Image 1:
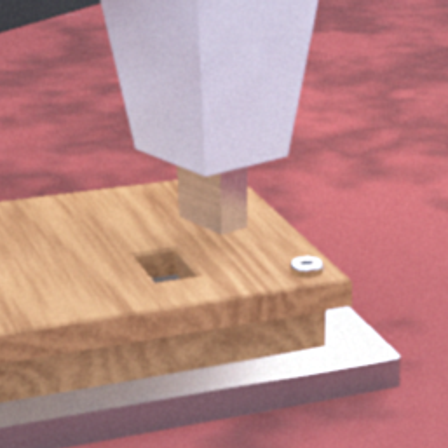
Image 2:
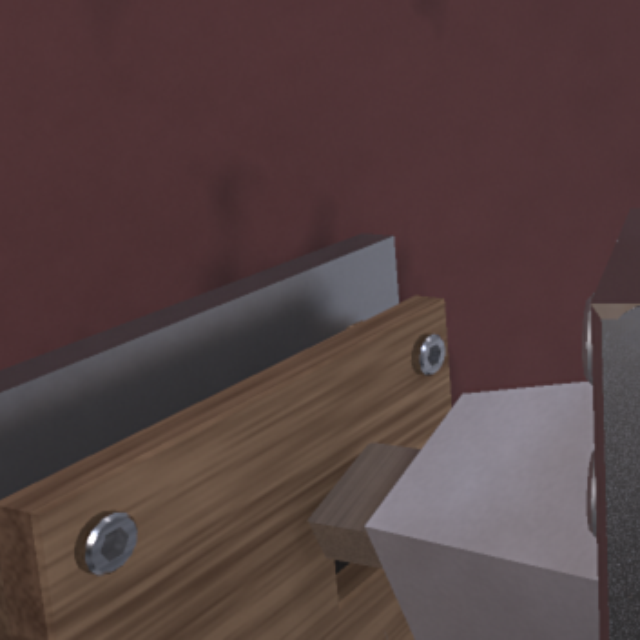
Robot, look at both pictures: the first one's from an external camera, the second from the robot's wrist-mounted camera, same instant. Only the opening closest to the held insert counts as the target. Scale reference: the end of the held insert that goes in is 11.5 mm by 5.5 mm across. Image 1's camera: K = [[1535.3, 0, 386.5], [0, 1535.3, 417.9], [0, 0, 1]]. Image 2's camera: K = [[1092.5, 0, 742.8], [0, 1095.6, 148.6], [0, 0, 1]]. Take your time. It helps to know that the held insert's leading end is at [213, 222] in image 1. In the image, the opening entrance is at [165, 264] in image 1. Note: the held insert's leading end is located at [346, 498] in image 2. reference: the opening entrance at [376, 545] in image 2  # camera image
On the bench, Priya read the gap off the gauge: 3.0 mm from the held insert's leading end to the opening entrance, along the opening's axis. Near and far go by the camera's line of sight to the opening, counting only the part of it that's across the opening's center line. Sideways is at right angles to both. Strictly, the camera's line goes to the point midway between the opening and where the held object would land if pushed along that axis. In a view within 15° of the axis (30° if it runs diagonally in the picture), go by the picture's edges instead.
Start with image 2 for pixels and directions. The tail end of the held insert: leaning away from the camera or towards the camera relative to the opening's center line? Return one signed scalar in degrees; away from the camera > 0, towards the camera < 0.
-0.5

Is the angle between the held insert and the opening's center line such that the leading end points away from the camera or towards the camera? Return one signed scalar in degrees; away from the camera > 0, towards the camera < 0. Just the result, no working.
0.5

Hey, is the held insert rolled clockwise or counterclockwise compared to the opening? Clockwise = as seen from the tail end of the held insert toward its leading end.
counterclockwise

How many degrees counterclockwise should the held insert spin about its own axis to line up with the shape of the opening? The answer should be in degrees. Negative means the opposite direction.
-20.1

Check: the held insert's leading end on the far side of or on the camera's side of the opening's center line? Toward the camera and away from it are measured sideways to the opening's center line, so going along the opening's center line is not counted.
camera's side

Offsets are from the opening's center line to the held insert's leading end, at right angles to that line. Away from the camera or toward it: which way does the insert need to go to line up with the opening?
away

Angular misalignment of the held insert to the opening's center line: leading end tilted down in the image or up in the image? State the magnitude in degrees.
down, 0.9°

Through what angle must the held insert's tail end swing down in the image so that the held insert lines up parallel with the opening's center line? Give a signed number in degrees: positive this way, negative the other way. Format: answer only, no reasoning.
0.9
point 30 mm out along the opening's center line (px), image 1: [154, 80]
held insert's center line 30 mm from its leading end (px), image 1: [208, 42]
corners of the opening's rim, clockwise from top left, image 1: [133, 253], [175, 247], [199, 275], [155, 281]
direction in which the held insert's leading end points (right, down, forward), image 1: [-0.03, 0.89, 0.45]
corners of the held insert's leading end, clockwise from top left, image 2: [367, 444], [381, 477], [323, 554], [307, 520]
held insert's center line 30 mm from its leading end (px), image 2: [589, 537]
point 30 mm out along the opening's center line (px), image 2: [601, 590]
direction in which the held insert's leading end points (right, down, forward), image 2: [-0.94, -0.03, 0.33]
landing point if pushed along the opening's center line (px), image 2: [324, 493]
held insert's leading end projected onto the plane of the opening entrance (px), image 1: [213, 239]

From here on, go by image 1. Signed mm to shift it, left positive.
8.1 mm
